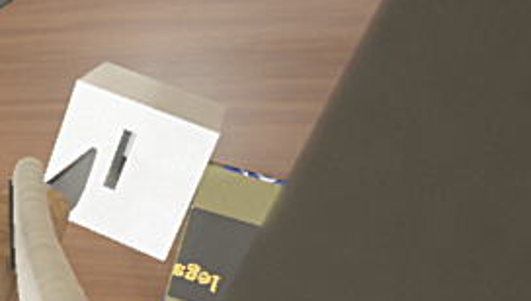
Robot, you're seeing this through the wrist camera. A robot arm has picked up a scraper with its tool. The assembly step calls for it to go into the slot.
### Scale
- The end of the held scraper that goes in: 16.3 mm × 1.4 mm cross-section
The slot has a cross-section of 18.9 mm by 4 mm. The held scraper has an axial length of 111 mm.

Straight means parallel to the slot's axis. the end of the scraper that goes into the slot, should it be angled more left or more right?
right
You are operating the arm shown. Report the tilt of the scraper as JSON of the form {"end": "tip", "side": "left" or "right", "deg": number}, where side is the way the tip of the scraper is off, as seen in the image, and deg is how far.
{"end": "tip", "side": "left", "deg": 2}
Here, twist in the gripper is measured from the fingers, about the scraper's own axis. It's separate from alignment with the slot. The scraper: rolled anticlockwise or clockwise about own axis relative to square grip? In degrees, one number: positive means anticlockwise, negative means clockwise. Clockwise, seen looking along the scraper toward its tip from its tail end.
3
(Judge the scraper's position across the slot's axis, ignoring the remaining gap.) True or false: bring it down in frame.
True
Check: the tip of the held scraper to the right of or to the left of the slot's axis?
Left
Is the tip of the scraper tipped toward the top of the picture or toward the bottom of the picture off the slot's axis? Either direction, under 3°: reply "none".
Down
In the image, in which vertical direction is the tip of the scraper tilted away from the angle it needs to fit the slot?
Down
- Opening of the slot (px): x=119, y=160
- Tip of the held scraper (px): x=90, y=171
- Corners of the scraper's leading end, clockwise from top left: x=95, y=152, x=97, y=153, x=85, y=189, x=83, y=188
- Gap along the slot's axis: 16.7 mm
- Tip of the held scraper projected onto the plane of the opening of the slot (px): x=103, y=154
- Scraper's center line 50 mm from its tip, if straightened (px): x=31, y=245
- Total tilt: 8°
